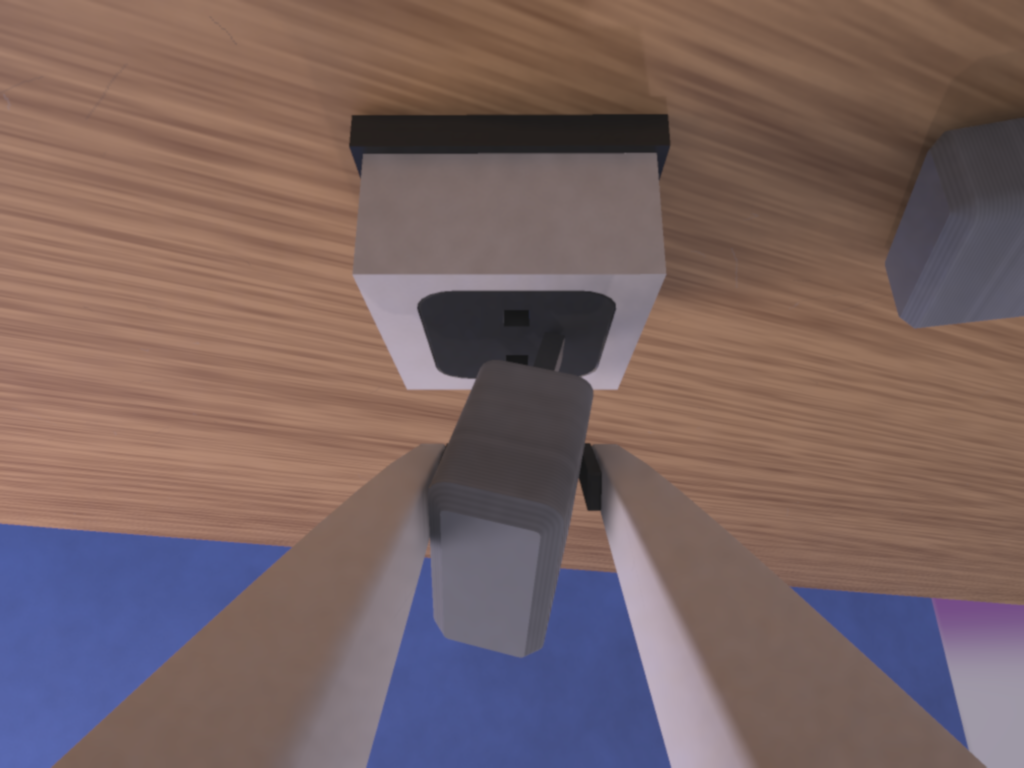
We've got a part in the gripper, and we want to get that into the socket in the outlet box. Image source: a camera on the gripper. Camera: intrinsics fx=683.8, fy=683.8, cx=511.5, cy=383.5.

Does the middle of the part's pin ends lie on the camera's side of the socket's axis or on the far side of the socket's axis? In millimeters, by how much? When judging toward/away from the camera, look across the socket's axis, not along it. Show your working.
Tip at (549, 385), socket at (516, 341)
Gap along the axis ≈ 7.0 mm
Pushed straight in, it lands at (548, 354)
Its miss has a component of 13.4 px away from the camera
Scale that way ≈ 1.84 px/mm
Offset = 13.4 / 1.84 = 7.3 mm
So: 7.3 mm to the far side
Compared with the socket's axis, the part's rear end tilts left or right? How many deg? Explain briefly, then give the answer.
Tip at (549, 385)
30 mm back along its center line: (515, 496)
If it were straight, that would be at (551, 532)
The difference has a component of 35.5 px left
At about 5.42 px/mm, that's 35.5 / 5.42 = 6.5 mm
Its rear end leans asin(6.5 / 30) = 13° that way, so its tip points right
So: 13° left
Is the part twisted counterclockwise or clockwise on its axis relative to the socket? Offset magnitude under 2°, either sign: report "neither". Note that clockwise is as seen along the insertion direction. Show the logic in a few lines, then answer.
Across its tip, its midline runs from (539, 383) to (558, 387)
Matched to the socket, that would run from (539, 383) to (558, 387)
So it's rolled about 0°
So: neither
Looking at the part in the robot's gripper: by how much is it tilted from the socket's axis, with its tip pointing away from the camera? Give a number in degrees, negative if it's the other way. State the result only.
29
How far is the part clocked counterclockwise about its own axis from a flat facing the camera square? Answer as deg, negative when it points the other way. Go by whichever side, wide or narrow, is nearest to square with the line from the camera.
7
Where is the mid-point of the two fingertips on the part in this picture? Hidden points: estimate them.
(518, 459)
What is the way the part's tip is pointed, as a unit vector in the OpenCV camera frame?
[0.24, -0.65, 0.73]
